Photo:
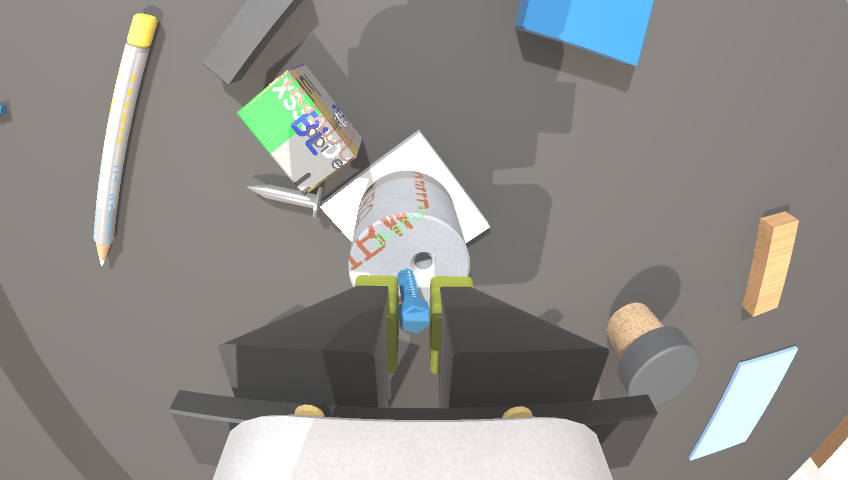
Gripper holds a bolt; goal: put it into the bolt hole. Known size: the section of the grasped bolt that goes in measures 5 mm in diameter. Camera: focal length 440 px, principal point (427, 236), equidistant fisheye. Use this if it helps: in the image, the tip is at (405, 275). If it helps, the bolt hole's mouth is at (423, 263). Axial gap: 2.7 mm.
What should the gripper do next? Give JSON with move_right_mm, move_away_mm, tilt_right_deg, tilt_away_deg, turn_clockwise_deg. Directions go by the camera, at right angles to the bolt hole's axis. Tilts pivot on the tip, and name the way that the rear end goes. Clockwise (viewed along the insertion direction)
{"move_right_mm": 5.5, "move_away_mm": -2.0, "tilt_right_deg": -5, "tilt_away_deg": 0, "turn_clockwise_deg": 0}
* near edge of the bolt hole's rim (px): (423, 255)
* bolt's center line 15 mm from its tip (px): (412, 305)
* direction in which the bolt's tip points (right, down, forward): [-0.15, -0.45, 0.88]
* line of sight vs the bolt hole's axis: 30°
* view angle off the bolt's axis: 32°
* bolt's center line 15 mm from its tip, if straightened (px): (406, 305)
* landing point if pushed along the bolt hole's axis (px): (405, 270)
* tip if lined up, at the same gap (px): (424, 268)
